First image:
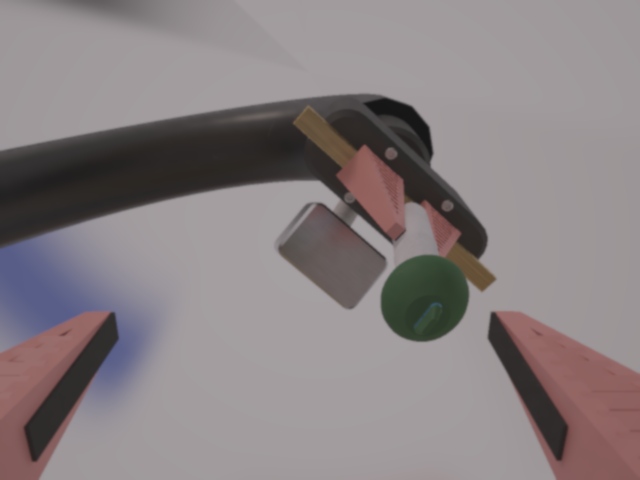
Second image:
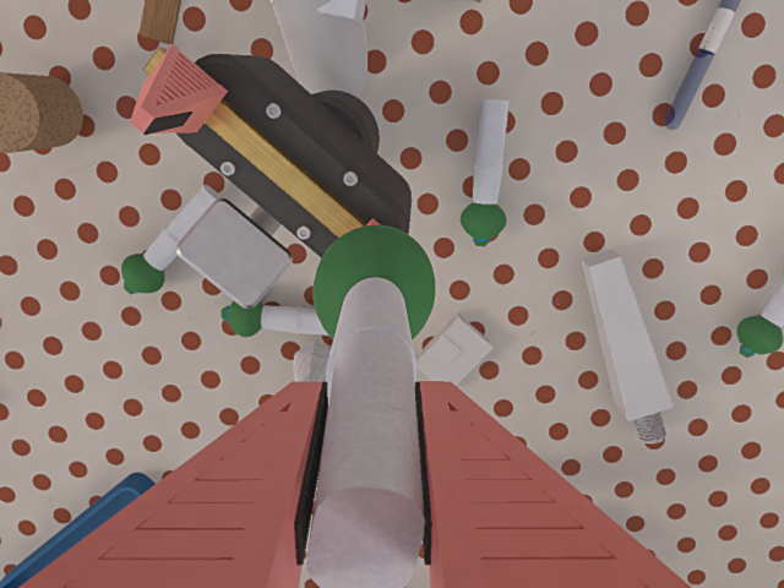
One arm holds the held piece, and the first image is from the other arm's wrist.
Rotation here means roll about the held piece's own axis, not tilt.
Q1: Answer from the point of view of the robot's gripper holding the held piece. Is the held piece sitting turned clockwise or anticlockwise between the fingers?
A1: clockwise

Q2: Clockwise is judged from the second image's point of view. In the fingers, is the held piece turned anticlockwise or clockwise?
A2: clockwise
